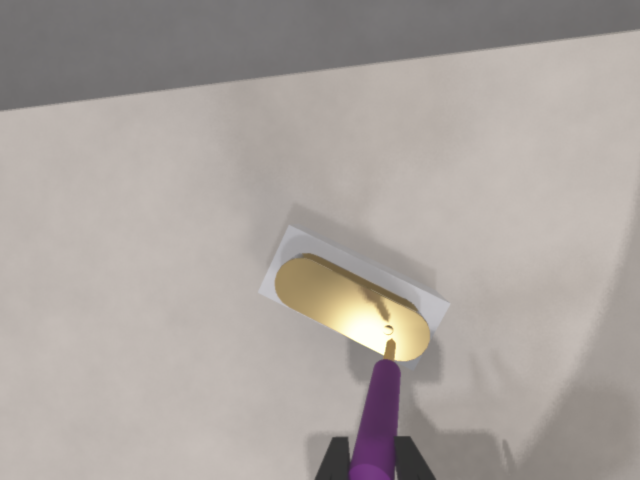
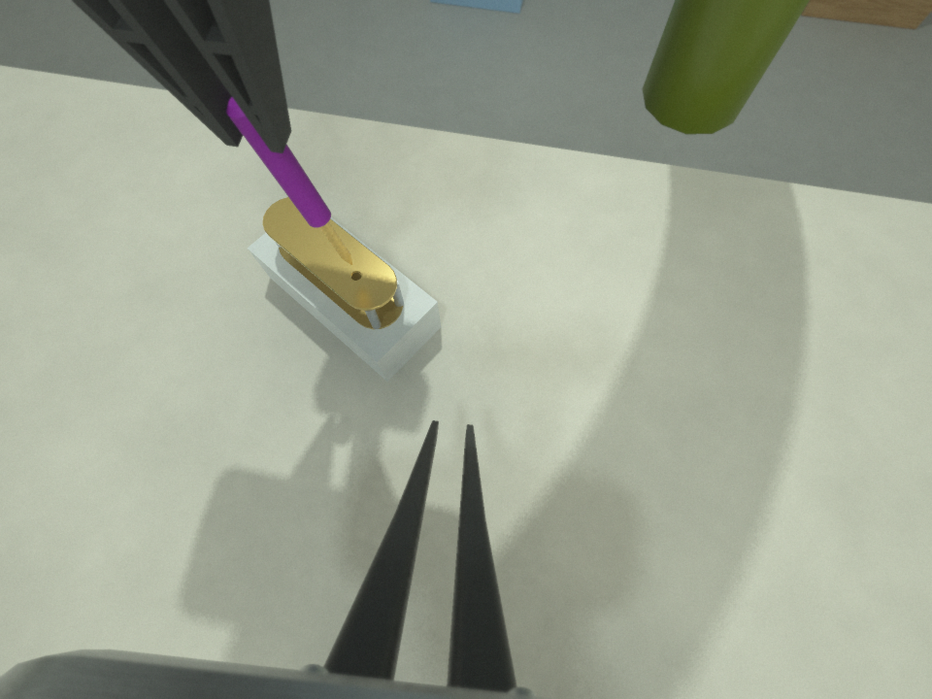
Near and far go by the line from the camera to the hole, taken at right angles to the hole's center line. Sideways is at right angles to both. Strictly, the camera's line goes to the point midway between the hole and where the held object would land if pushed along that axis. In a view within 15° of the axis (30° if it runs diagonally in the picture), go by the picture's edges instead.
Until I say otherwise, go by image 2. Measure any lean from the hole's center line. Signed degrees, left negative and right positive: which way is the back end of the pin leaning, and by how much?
-7°
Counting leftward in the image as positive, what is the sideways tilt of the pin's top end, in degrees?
7°
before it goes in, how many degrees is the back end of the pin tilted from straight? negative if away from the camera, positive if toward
-6°
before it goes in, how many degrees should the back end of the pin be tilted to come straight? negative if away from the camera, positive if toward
+6°
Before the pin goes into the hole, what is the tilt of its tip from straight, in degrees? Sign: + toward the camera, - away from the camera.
+6°
